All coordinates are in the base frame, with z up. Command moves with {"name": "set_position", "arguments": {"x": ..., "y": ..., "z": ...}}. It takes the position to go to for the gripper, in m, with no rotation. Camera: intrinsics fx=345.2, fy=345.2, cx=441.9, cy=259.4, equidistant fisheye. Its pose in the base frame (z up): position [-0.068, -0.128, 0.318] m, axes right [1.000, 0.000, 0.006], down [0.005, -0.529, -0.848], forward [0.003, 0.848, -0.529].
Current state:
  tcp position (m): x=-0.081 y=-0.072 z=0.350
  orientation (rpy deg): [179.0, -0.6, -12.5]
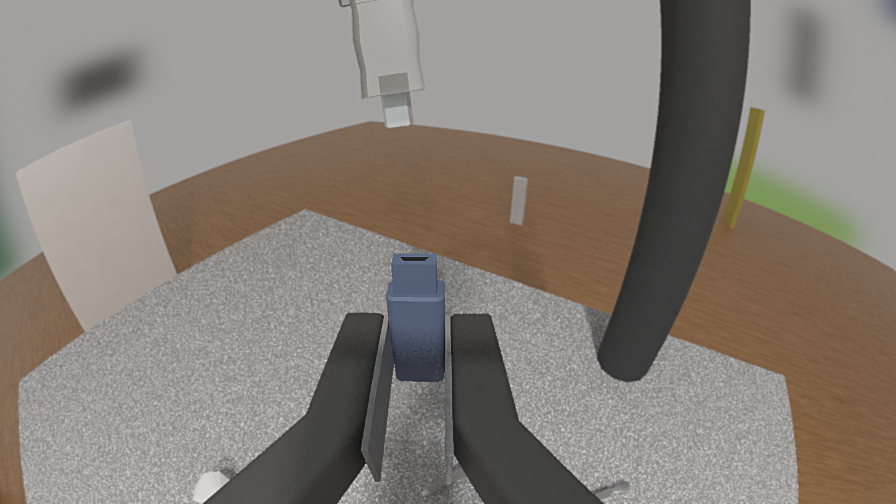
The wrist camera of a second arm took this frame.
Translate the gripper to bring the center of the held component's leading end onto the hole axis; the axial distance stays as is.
{"name": "set_position", "arguments": {"x": -0.079, "y": -0.072, "z": 0.350}}
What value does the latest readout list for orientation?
[179.0, -0.6, -12.5]
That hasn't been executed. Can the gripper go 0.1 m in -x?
{"name": "set_position", "arguments": {"x": -0.181, "y": -0.072, "z": 0.350}}
